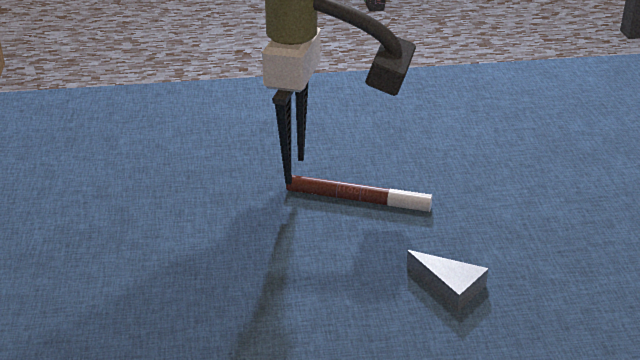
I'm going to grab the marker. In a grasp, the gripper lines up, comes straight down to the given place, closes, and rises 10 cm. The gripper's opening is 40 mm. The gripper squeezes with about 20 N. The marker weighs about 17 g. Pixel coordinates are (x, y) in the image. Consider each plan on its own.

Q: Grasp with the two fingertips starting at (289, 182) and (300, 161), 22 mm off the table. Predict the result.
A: The fingers miss it, and close on air.

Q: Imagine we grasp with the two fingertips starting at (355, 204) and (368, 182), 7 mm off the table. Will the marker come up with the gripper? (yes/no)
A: yes

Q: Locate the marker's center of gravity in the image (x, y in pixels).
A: (358, 192)

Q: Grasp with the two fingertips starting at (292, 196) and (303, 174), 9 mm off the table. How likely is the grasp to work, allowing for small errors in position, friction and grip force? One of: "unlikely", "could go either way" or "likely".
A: could go either way

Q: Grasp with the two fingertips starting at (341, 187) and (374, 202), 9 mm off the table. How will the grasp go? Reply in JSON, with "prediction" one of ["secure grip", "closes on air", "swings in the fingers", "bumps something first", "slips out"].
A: {"prediction": "bumps something first"}

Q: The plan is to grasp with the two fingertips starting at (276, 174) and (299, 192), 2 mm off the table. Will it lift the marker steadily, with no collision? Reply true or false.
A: false
